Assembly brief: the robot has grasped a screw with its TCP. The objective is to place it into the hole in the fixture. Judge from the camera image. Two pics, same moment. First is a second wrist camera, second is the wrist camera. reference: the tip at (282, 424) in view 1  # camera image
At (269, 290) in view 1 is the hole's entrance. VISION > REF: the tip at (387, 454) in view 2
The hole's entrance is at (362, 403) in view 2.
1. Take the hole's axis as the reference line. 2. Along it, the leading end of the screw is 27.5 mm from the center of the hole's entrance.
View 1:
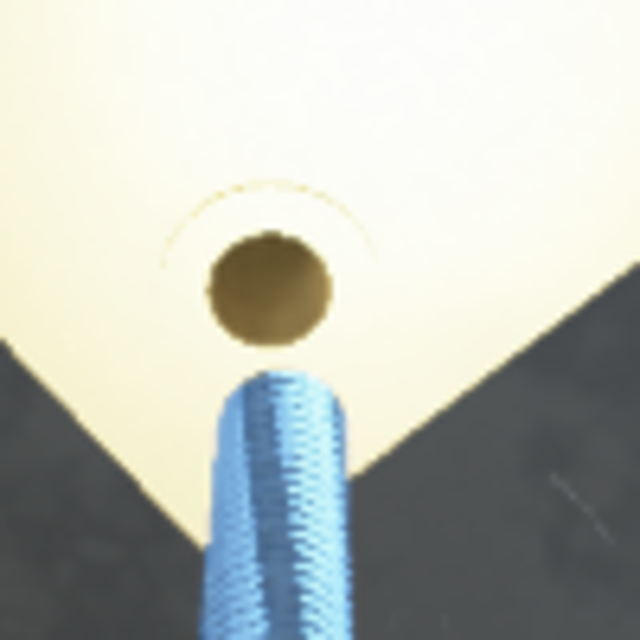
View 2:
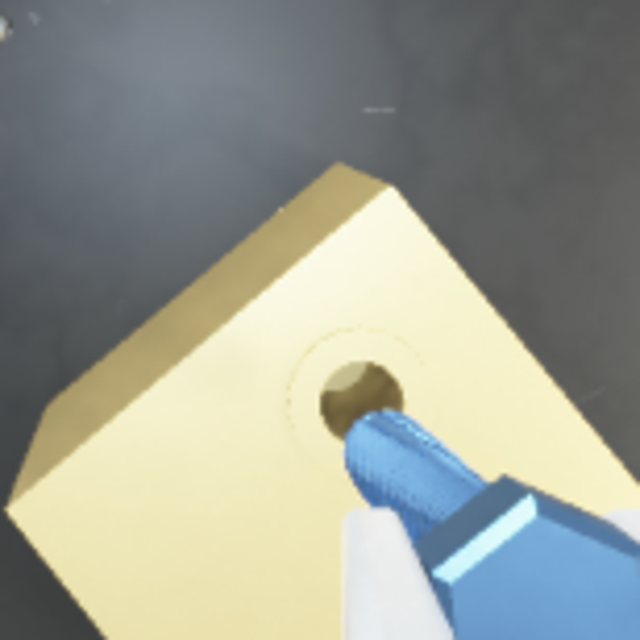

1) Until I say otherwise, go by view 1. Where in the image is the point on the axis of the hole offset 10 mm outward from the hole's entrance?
(272, 337)
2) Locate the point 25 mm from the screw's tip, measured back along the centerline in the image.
(276, 597)
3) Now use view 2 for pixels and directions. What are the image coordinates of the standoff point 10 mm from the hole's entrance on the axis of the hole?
(371, 419)
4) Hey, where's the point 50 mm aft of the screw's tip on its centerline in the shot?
(492, 566)
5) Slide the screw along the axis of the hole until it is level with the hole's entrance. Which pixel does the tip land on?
(360, 408)
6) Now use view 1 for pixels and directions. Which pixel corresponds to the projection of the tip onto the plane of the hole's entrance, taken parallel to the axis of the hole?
(272, 283)
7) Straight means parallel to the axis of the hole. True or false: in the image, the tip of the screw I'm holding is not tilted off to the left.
True
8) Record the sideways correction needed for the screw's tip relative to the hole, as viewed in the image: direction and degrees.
Left, 3°
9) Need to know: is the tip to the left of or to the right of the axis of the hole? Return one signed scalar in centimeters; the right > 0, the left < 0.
+0.03
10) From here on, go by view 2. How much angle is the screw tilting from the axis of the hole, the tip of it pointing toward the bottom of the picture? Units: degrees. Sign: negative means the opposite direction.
+2
